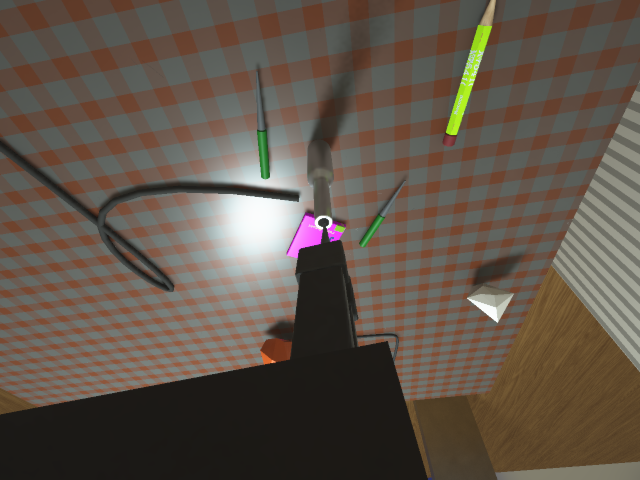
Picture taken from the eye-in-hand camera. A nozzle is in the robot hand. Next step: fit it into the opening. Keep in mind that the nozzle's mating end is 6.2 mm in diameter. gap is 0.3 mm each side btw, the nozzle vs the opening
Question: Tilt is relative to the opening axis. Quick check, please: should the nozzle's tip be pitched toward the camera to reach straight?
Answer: Yes
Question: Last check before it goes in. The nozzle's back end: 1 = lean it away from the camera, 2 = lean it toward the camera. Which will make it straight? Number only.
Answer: 1
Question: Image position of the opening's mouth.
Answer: [323, 222]
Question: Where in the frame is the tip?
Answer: [324, 224]
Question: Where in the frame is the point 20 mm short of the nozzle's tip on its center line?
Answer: [325, 237]
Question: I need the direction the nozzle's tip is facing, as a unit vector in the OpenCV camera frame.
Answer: [0.00, -0.39, 0.92]
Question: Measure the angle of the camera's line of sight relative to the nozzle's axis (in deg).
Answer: 20 degrees
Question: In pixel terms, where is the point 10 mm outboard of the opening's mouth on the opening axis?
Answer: [324, 233]
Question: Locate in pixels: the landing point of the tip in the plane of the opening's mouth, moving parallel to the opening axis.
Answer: [324, 222]
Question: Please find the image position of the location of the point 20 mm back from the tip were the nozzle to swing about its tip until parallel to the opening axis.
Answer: [326, 248]
